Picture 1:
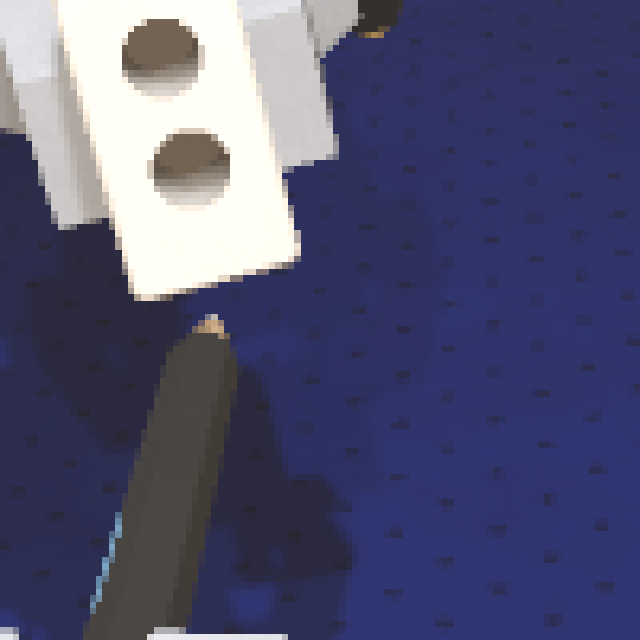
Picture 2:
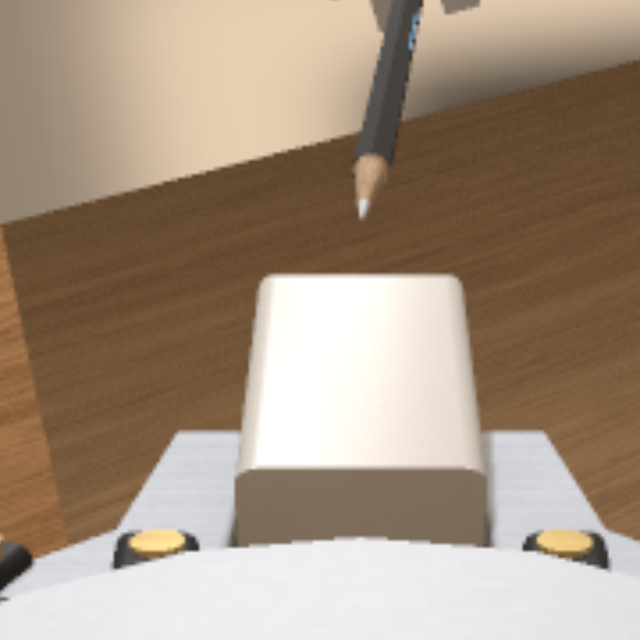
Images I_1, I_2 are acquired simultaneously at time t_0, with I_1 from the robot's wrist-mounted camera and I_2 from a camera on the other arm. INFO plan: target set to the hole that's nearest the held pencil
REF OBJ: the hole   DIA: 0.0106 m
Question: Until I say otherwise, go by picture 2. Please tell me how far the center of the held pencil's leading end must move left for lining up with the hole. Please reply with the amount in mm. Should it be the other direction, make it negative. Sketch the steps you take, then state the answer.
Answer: Leading end at (361, 217), hole at (358, 463)
Gap along the axis ≈ 66.5 mm
Pushed straight in, it lands at (362, 472)
Its miss has a component of 3.8 px right
Scale that way ≈ 8.13 px/mm
Offset = 3.8 / 8.13 = 0.5 mm
=> 0.5

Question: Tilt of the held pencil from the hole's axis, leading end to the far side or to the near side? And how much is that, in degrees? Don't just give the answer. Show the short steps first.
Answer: Leading end at (361, 217)
50 mm back along its center line: (389, 89)
If it were straight, that would be at (361, 97)
The difference has a component of 9.1 px to the near side
At about 4.74 px/mm, that's 9.1 / 4.74 = 1.9 mm
Its back end leans asin(1.9 / 50) = 2° that way, so its leading end points to the far side
=> 2° to the far side

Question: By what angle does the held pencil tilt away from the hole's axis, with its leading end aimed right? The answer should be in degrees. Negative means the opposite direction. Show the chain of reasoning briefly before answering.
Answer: Leading end at (361, 217)
50 mm back along its center line: (389, 89)
If it were straight, that would be at (361, 97)
The difference has a component of 27.6 px right
At about 5.1 px/mm, that's 27.6 / 5.1 = 5.4 mm
Its back end leans asin(5.4 / 50) = 6° that way, so its leading end points left
=> -6
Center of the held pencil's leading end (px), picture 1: (215, 317)
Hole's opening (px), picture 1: (191, 169)
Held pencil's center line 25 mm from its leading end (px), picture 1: (198, 386)
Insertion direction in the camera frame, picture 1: [0.01, -0.29, 0.96]
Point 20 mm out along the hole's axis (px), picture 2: (358, 370)
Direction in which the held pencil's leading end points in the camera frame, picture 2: [-0.11, 0.54, -0.84]
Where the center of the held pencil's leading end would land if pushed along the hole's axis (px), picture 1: (190, 180)

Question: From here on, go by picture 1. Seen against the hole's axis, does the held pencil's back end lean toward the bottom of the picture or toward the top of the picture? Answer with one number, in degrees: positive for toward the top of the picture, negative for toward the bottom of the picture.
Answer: 0

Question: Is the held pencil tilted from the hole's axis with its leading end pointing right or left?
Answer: Right

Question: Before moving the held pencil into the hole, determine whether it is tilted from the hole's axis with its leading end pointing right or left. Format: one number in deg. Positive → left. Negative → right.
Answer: -7
